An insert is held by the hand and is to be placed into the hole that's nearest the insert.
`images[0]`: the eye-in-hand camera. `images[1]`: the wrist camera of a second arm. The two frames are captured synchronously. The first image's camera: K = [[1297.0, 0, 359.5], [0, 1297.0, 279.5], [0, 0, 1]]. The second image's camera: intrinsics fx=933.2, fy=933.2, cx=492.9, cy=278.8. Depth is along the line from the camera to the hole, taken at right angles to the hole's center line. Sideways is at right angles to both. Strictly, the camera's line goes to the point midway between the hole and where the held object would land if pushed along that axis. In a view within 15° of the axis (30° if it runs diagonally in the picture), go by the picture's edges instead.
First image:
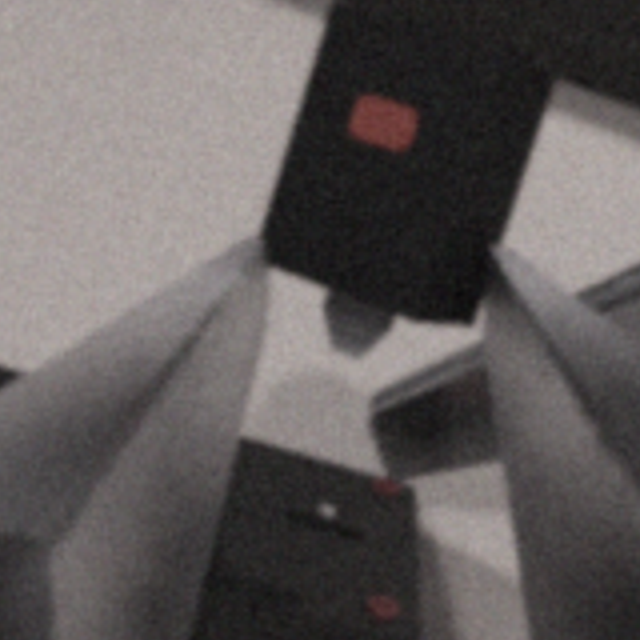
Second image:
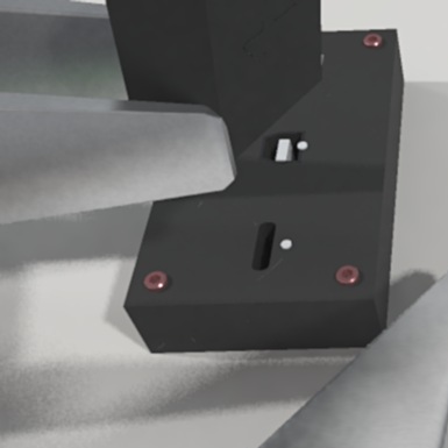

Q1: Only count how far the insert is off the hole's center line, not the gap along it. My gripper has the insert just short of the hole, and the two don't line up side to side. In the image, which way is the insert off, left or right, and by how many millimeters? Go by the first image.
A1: Left, 5 mm
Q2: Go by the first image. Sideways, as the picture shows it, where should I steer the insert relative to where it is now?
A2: Further right
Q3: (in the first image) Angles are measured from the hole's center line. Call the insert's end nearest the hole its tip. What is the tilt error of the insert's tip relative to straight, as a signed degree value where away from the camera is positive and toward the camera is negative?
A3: -10°
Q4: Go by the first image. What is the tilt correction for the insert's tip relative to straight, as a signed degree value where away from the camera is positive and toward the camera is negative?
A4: +10°
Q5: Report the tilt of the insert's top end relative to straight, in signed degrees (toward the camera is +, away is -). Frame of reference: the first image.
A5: -10°
